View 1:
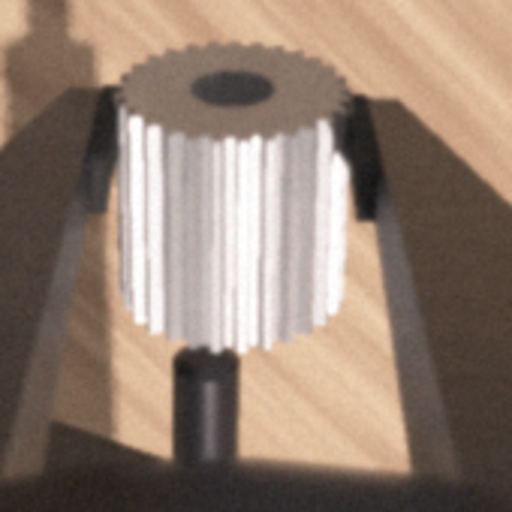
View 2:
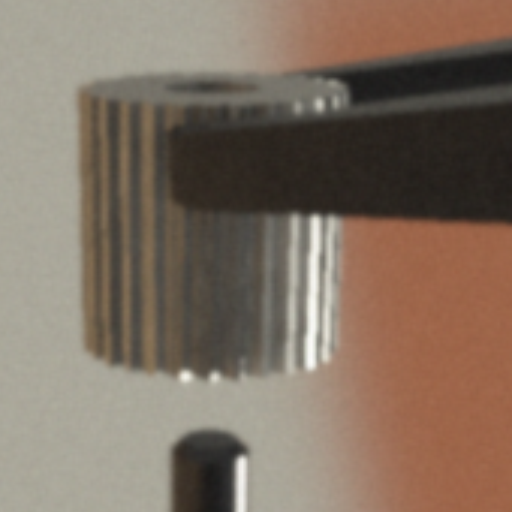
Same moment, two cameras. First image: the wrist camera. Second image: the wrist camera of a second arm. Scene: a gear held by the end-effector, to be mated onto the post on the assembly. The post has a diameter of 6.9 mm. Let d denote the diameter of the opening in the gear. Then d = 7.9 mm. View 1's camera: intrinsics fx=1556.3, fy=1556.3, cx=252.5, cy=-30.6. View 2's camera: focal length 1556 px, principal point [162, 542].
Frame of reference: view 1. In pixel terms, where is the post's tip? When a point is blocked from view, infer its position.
[206, 352]

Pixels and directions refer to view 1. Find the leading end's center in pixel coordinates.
[231, 286]

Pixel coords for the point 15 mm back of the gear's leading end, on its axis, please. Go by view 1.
[232, 148]

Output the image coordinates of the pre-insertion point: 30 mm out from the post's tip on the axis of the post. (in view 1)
[206, 76]

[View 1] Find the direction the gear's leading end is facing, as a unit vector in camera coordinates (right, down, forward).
[-0.01, 0.93, 0.37]

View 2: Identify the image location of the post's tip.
[209, 438]

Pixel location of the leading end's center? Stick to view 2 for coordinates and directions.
[209, 343]

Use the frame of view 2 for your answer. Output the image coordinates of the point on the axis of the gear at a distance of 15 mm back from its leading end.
[211, 165]

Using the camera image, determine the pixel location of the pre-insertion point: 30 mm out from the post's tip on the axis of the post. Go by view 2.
[213, 76]

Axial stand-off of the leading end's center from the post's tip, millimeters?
7.7 mm

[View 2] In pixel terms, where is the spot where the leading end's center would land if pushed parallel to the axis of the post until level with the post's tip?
[208, 428]

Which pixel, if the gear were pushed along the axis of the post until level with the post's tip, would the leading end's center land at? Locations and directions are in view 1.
[231, 353]

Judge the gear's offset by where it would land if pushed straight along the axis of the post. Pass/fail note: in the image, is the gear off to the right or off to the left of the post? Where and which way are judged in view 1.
Off to the right
